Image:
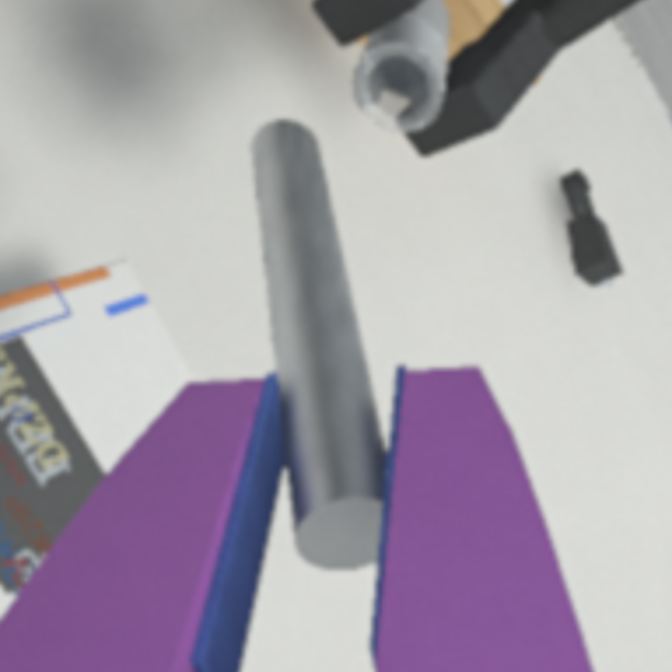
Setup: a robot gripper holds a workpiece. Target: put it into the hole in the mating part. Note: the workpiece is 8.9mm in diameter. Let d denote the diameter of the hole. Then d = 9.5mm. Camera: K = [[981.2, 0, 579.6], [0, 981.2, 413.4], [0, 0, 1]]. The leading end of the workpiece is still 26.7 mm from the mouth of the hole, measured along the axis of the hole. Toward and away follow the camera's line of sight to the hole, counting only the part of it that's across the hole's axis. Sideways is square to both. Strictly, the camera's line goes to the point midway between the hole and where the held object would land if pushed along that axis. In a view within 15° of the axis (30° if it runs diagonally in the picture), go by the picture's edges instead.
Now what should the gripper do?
Tilt the workpiece's rear end 15° left and 3° toward the camera, pivoting on its tip. Shift the workpiece 0.0113 m right and 0.0066 m toward the camera. Then guide it straight in.
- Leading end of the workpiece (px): (285, 150)
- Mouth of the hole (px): (398, 88)
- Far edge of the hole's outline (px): (387, 116)
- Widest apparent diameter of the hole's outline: 64 px
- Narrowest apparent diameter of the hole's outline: 59 px
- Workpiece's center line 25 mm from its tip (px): (302, 250)
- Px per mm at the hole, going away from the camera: 6.3
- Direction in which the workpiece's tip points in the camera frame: [-0.29, -0.65, 0.71]
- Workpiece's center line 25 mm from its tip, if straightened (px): (249, 222)
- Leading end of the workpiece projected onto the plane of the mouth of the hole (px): (313, 95)
